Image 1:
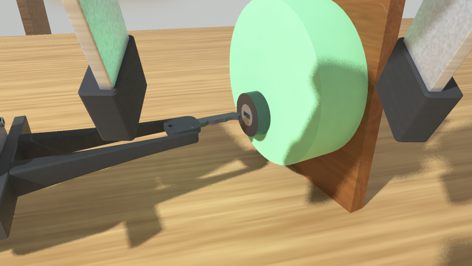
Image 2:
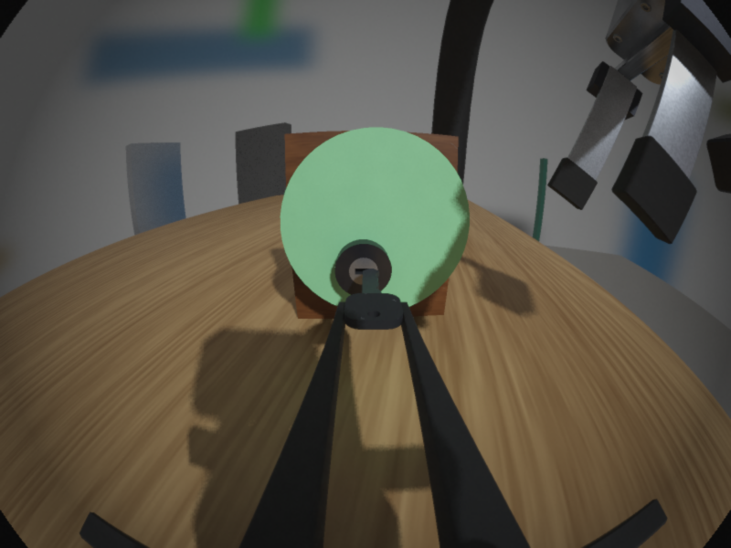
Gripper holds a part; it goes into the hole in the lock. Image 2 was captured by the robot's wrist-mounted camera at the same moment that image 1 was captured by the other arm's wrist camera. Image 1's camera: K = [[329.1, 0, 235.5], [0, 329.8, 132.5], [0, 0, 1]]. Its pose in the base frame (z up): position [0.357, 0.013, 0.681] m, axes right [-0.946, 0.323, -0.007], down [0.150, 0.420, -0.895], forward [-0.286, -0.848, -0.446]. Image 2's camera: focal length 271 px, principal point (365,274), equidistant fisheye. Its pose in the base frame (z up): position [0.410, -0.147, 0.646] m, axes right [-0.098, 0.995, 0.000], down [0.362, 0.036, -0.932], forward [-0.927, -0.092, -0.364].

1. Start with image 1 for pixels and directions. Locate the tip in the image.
(240,115)
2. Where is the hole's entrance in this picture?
(246,115)
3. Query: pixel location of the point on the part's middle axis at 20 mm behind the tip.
(208,121)
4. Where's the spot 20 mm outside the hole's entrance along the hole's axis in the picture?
(216,121)
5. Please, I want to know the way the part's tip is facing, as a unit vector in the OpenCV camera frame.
[0.91, -0.19, 0.37]
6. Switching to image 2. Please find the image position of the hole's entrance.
(363,271)
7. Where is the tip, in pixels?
(371,271)
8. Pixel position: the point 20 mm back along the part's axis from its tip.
(372,289)
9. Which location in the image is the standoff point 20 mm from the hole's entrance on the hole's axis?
(365,289)
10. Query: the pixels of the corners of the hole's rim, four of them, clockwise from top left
(354,268), (372,268), (372,274), (354,274)
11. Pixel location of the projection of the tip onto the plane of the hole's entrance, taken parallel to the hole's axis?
(370,266)
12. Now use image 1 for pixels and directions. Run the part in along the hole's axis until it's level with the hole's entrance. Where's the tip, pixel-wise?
(249,113)
